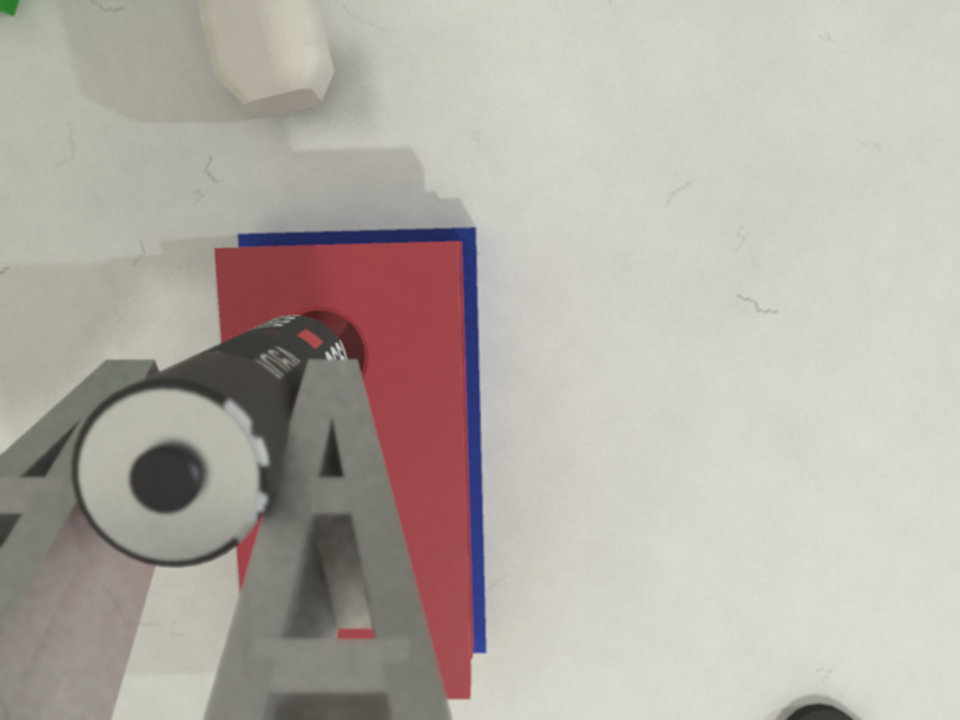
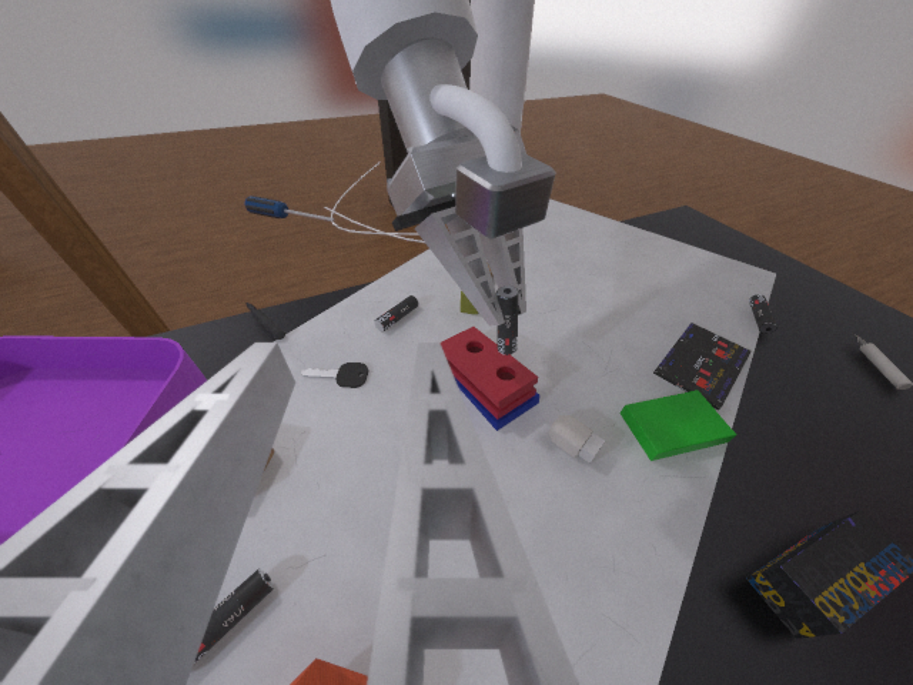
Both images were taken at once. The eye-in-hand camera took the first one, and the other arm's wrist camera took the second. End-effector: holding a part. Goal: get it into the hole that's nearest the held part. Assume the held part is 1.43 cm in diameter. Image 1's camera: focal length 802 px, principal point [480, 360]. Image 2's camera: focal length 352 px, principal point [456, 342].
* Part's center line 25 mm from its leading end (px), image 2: [507, 322]

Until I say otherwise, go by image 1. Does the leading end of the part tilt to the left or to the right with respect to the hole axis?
Left

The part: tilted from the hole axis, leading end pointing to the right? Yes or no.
No
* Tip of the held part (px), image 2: [507, 348]
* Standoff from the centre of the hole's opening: 29.3 mm

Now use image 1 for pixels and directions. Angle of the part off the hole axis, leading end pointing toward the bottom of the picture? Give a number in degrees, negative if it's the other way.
-0.1

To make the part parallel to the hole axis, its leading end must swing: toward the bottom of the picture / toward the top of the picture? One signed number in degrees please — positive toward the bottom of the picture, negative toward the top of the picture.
0.1
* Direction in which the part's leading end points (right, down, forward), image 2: [0.09, 0.73, 0.67]
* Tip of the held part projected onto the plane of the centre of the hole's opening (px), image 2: [505, 376]
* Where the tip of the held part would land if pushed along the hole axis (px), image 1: [337, 340]
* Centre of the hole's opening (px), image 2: [506, 372]
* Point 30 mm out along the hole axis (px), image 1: [271, 386]

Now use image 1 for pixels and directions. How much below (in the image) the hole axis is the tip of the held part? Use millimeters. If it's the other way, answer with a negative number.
-2.4

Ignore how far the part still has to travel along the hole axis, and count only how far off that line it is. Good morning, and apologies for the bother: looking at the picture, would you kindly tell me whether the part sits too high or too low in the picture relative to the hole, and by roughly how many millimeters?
Too high, by 2.4 mm
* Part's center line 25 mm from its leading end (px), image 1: [251, 406]
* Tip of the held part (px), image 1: [295, 367]

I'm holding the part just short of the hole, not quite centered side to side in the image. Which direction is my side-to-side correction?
Leftward.

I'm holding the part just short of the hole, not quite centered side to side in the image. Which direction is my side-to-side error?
Rightward.
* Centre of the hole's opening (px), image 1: [319, 355]

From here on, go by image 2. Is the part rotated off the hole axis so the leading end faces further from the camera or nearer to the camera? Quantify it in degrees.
2.4° further

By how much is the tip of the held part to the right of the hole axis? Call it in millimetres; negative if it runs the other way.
-0.6

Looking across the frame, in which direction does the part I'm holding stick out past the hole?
To the left.
